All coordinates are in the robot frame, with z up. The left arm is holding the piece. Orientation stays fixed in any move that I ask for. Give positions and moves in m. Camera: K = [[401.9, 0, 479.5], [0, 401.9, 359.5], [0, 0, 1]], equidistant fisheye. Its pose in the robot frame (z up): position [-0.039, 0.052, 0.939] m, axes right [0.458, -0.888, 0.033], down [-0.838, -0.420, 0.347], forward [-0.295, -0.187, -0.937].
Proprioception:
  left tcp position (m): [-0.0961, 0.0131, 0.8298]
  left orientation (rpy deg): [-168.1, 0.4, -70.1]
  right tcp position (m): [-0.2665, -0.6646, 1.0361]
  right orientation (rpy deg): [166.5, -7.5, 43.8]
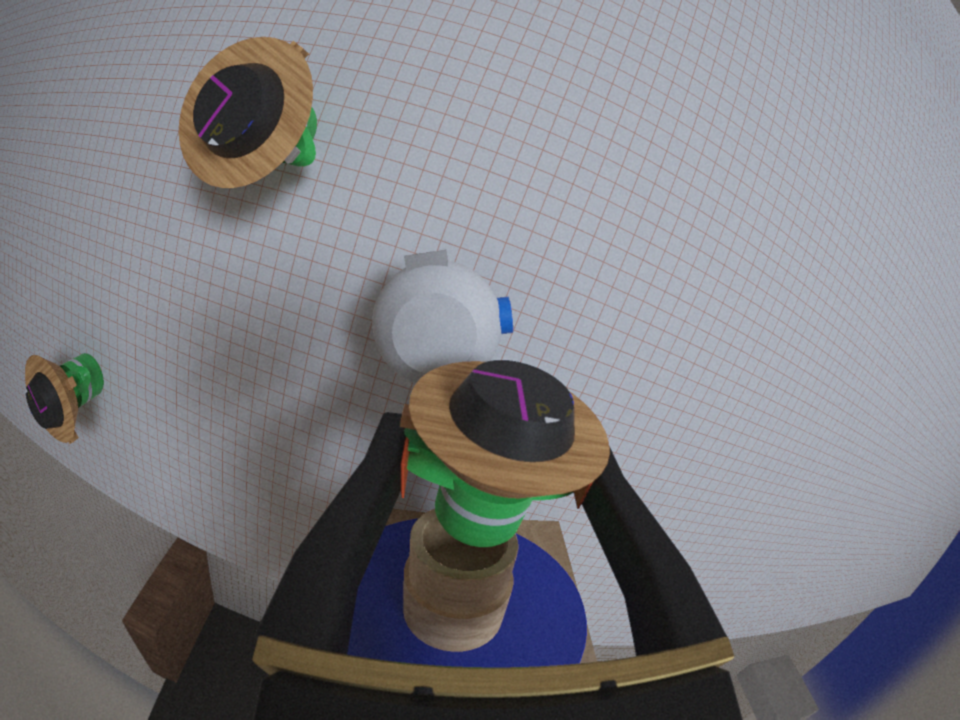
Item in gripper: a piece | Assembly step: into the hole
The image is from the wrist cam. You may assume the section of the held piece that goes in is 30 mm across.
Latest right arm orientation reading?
[166.5, -7.5, 43.8]

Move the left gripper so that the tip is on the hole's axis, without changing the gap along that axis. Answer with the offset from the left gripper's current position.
[-0.0010, 0.0027, 0.0010]
